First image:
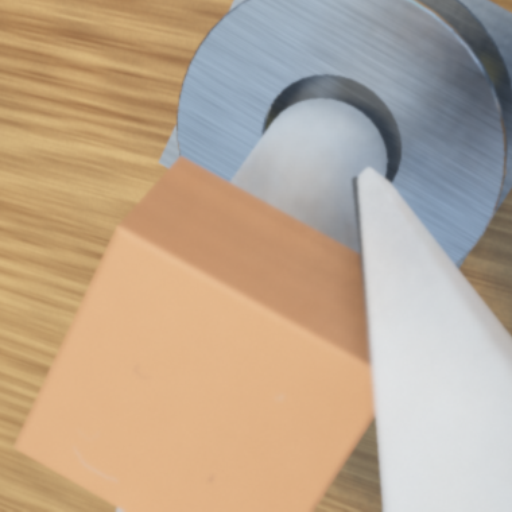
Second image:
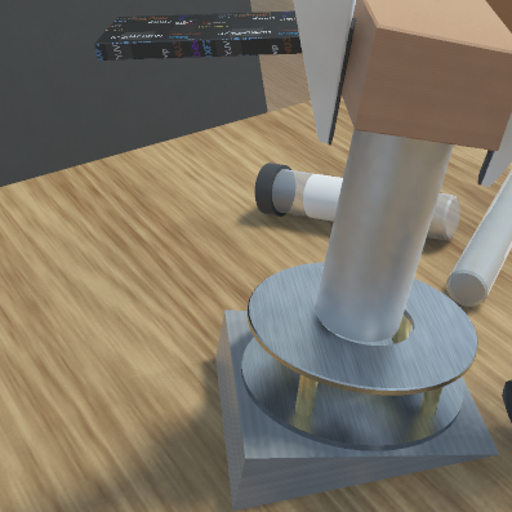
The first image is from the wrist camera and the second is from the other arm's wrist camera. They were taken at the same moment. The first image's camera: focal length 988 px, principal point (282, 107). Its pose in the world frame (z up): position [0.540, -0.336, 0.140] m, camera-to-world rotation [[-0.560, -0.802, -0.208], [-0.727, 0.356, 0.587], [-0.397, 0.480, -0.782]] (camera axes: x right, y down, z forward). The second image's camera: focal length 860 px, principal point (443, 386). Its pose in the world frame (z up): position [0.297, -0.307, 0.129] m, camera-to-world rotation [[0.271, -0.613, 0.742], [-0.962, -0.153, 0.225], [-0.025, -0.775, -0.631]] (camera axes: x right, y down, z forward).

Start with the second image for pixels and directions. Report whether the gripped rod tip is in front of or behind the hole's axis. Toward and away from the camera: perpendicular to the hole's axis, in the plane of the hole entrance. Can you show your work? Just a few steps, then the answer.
The second image: tip at (357, 314), hole at (366, 317)
The first image: tip at (324, 158), hole at (330, 144)
Let g be the gap along the axis, d the offset away from the second image's camera, and s the offset to the right in the second image
s ≈ -2.6 mm
In the second image it looks 0.5 mm out along the axis: 0.86 g + 0.52 d = 0.5
In the first image it looks 0.8 mm across the axis (right is positive): -0.99 d + 0.13 s = 0.8
Solving: g = 1.3 mm, d = -1.1 mm
=> In front

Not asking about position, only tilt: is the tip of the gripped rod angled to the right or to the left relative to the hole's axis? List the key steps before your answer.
Tip at (357, 314)
50 mm back along its center line: (398, 156)
If it were straight, that would be at (389, 148)
The difference has a component of 11.1 px to the right
At about 3.97 px/mm, that's 11.1 / 3.97 = 2.8 mm
Its tail end leans asin(2.8 / 50) = 3° that way, so its tip points to the left
=> Left

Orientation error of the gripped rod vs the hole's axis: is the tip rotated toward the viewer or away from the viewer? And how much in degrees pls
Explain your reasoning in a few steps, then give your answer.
Tip at (357, 314)
50 mm back along its center line: (398, 156)
If it were straight, that would be at (389, 148)
The difference has a component of 4.9 px toward the viewer
At about 1.41 px/mm, that's 4.9 / 1.41 = 3.5 mm
Its tail end leans asin(3.5 / 50) = 4° that way, so its tip points away from the viewer
=> Away, 4 degrees

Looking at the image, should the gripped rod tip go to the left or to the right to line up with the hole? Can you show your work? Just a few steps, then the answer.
Tip at (357, 314), hole at (366, 317)
Gap along the axis ≈ 1.3 mm
Pushed straight in, it lands at (357, 318)
Its miss has a component of 9.1 px to the left
Scale that way ≈ 3.48 px/mm
Offset = 9.1 / 3.48 = 2.6 mm
=> Right
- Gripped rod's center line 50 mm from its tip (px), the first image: (265, 275)
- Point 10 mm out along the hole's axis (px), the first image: (316, 161)
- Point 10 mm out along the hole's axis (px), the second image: (372, 288)
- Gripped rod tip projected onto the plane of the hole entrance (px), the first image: (325, 156)
